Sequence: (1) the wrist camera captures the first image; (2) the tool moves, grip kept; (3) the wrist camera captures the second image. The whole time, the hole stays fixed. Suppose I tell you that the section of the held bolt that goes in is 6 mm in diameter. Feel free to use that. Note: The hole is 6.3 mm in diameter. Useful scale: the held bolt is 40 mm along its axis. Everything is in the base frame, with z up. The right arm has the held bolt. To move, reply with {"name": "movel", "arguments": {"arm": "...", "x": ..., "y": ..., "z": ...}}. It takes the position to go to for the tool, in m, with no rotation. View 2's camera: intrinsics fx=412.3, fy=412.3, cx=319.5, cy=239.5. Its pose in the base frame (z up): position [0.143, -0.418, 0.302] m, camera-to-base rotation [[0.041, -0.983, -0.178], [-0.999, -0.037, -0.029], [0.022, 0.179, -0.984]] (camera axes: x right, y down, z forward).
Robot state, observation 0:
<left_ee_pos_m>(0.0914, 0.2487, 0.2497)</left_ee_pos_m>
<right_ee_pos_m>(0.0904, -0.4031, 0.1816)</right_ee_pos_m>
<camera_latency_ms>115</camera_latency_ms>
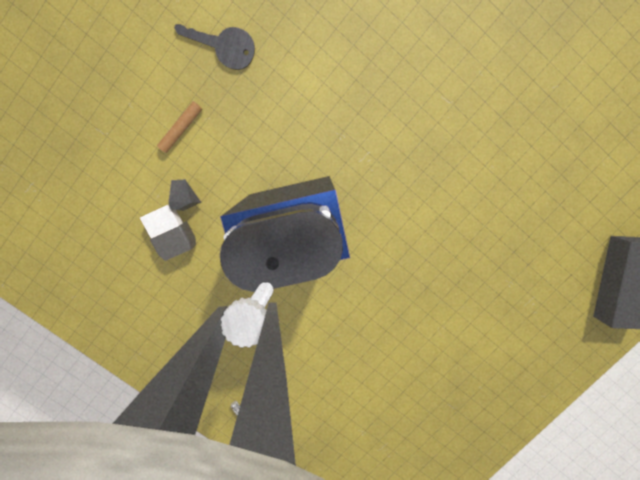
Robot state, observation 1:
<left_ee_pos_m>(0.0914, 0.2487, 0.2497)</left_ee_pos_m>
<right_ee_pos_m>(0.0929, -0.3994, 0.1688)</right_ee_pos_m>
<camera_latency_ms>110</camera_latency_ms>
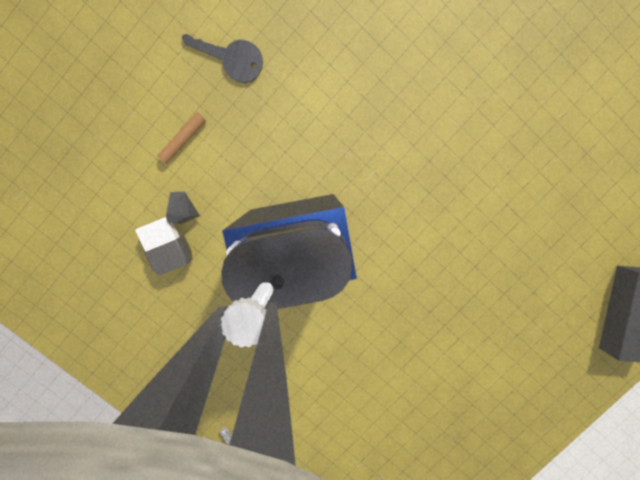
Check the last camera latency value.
110 ms
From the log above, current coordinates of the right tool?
(0.0929, -0.3994, 0.1688)
